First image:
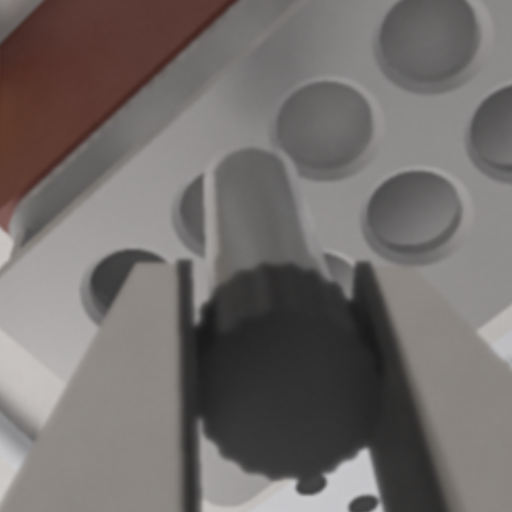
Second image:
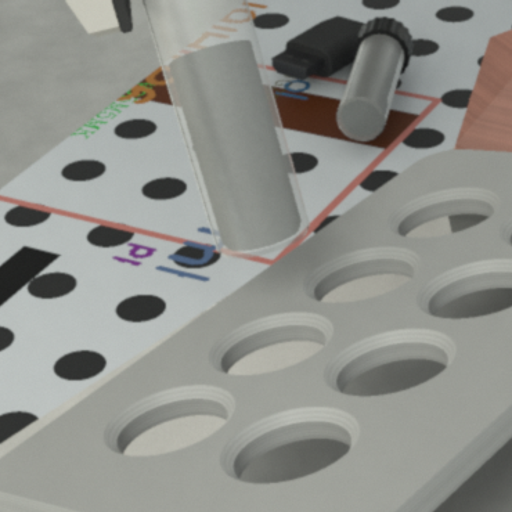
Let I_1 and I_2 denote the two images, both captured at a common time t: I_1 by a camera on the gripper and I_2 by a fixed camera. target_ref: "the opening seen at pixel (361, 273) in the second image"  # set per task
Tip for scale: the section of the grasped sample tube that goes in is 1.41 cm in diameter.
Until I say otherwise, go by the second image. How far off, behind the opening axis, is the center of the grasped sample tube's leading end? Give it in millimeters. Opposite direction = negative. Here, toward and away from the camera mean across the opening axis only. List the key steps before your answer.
The second image: tip at (265, 242), opening at (361, 273)
The first image: tip at (250, 182), opening at (326, 130)
Let g be the gap along the axis, d the offset away from the second image's camera, and s the offset to the right in the second image
s ≈ -12.8 mm
In the second image it looks 7.9 mm out along the axis: 0.92 g + 0.4 d + 0.01 s = 7.9
In the first image it looks 3.8 mm out along the axis: 0.46 g - 0.83 d + 0.32 s = 3.8
Solving: g = 10.4 mm, d = -3.8 mm
So: -3.8

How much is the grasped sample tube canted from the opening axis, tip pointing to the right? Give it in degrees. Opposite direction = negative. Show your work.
Tip at (265, 242)
30 mm back along its center line: (207, 43)
If it were straight, that would be at (211, 48)
The difference has a component of 3.2 px to the left
At about 7.16 px/mm, that's 3.2 / 7.16 = 0.4 mm
Its rear end leans asin(0.4 / 30) = 1° that way, so its tip points to the right
So: 1

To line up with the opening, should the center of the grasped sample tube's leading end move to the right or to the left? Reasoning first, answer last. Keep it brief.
Tip at (265, 242), opening at (361, 273)
Gap along the axis ≈ 10.4 mm
Pushed straight in, it lands at (282, 305)
Its miss has a component of 84.9 px to the left
Scale that way ≈ 6.64 px/mm
Offset = 84.9 / 6.64 = 12.8 mm
So: Right

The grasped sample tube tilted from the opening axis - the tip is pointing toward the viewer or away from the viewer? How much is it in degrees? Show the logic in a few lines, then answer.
If it were straight, the grasped sample tube would be seen about 68° from end-on
It's seen about 75° from end-on
Its rear end leans 75 - 68 = 7° away from the viewer, so its tip points toward the viewer
So: 7° toward
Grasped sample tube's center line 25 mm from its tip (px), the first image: (264, 261)
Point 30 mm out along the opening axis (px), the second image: (315, 87)
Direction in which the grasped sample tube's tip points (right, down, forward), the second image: [0.25, 0.90, 0.36]
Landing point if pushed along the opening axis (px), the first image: (245, 149)
